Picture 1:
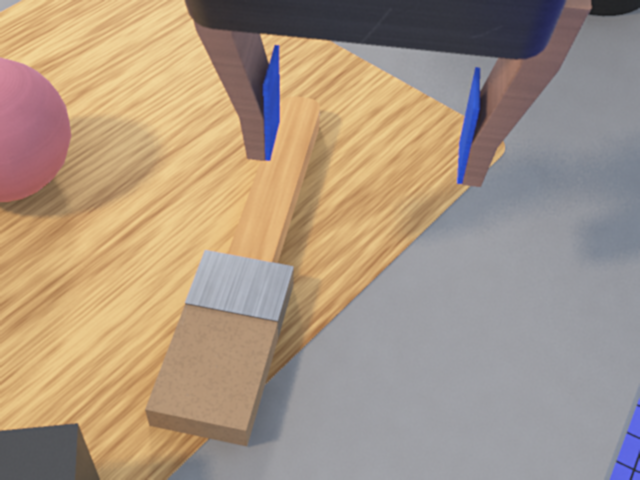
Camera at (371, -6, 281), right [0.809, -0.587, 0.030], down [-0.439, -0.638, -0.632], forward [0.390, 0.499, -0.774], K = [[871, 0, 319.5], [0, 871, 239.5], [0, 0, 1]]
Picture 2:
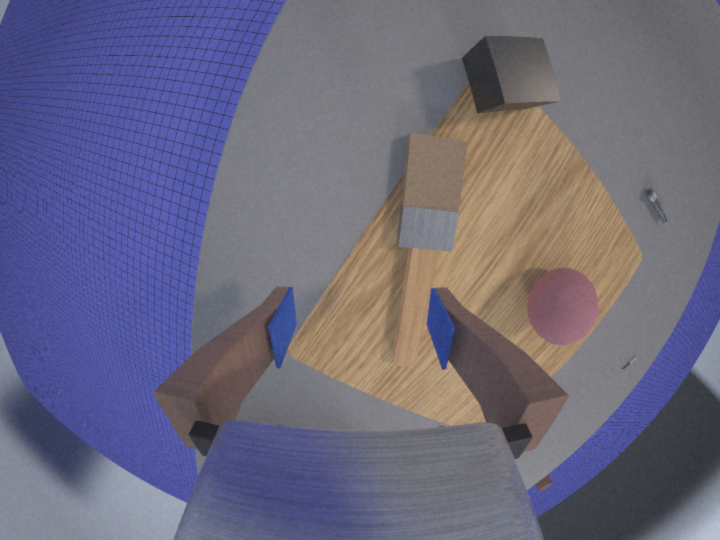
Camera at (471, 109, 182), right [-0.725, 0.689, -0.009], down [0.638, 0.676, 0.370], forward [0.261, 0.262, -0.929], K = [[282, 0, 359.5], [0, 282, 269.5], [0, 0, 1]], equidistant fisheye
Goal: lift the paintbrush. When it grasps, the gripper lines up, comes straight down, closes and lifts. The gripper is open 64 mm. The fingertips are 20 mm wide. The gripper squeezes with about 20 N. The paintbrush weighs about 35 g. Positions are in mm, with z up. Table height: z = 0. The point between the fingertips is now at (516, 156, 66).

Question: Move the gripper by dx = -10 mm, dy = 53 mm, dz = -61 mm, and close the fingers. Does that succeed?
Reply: Yes.
